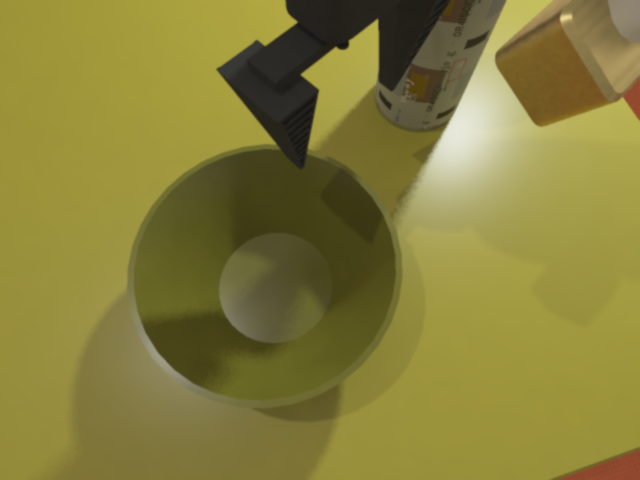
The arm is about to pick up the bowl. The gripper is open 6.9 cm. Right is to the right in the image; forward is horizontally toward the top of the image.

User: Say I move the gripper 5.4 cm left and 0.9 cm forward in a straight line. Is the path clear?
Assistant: Yes
